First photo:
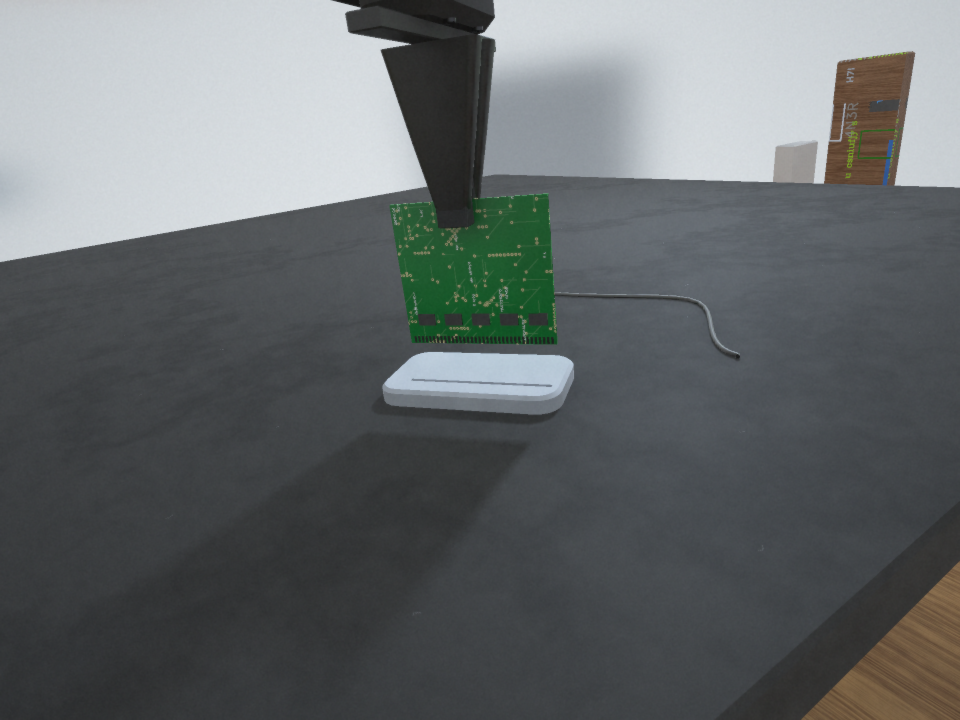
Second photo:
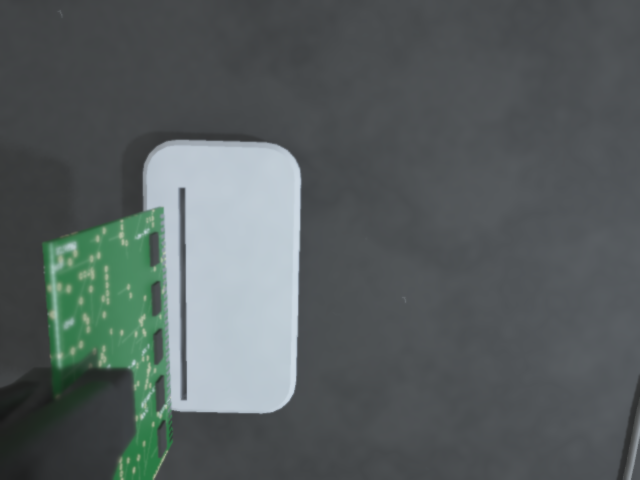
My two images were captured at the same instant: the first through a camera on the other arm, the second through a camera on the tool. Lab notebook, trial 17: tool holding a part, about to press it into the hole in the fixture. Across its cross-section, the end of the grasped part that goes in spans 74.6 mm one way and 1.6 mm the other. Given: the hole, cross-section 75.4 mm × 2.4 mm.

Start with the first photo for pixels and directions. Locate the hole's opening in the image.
(478, 382)

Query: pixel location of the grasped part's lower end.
(482, 343)

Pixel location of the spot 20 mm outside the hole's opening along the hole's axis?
(474, 346)

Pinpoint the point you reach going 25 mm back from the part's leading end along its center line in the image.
(476, 294)

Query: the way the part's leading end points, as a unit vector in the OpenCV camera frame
[0.11, 0.92, 0.38]

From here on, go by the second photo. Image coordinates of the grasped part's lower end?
(166, 328)

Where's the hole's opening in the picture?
(182, 297)

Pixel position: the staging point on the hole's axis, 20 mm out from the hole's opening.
(166, 313)

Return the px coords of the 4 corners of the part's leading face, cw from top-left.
(158, 211), (164, 211), (172, 436), (167, 436)

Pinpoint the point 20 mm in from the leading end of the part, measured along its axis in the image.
(145, 351)

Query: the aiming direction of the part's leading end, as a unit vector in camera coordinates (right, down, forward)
[-0.01, -0.15, 0.99]

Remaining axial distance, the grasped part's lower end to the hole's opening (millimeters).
21.4 mm

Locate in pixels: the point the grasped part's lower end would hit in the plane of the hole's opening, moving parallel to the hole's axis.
(183, 308)

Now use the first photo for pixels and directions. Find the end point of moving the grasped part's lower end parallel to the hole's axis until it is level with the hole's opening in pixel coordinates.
(486, 382)

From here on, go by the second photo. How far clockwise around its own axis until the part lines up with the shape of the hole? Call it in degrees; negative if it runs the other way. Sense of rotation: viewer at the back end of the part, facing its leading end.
1

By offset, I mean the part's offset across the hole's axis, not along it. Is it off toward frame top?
No

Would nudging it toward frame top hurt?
No

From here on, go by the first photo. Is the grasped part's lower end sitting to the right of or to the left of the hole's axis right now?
right

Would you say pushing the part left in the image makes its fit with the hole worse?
No
